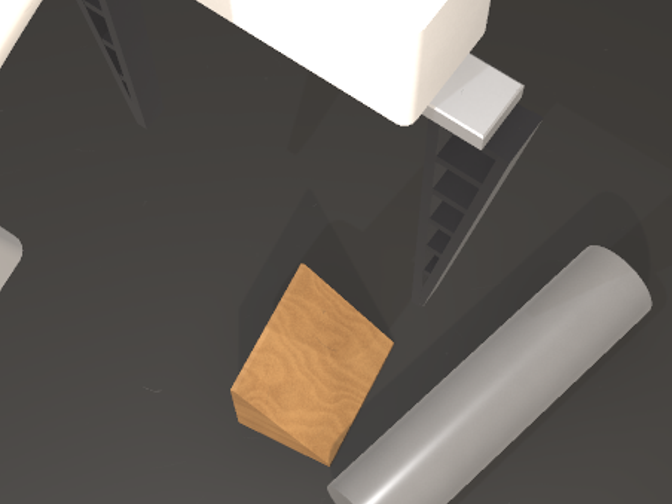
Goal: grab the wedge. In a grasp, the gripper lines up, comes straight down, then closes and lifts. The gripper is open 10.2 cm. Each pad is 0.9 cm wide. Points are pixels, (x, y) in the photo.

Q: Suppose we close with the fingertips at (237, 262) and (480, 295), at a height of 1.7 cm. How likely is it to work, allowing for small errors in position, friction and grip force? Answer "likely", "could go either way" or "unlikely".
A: unlikely
